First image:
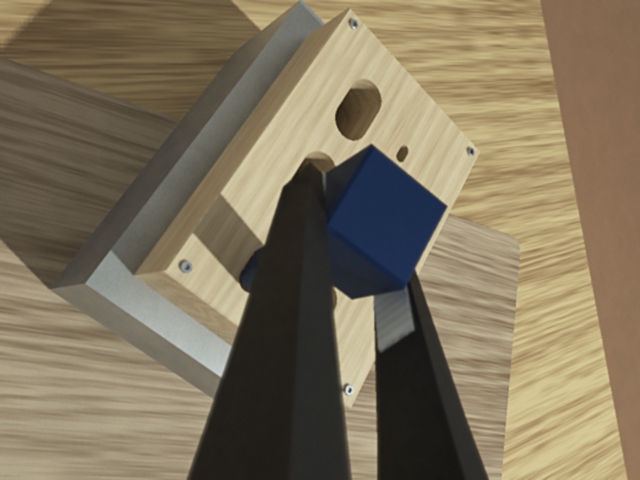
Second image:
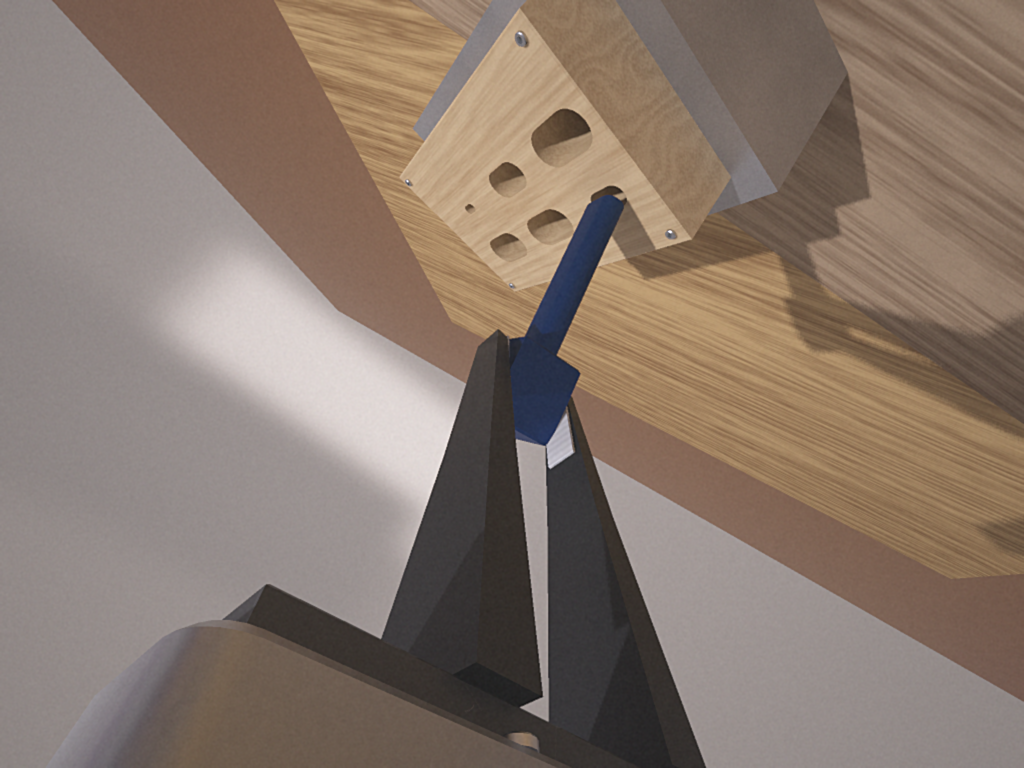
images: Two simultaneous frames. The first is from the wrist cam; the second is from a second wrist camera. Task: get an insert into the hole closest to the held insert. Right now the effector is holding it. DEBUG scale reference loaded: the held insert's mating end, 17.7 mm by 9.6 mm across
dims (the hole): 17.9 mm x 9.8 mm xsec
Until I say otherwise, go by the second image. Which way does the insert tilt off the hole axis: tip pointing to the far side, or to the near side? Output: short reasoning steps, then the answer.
If it were straight, the insert would be seen about 52° from end-on
It's seen about 55° from end-on
Its tail end leans 55 - 52 = 3° to the far side, so its tip points to the near side
Final answer: near side
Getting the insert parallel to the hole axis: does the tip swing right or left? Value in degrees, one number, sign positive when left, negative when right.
-9
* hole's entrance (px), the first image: (256, 270)
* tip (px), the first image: (259, 268)
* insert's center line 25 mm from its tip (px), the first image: (284, 258)
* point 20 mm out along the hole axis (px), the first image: (283, 267)
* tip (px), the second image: (604, 207)
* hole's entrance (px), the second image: (608, 199)
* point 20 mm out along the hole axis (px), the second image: (581, 236)
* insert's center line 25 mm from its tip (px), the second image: (579, 261)
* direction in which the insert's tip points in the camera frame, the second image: [0.42, -0.88, 0.21]
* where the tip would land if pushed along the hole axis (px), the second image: (609, 201)
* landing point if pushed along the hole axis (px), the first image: (255, 269)
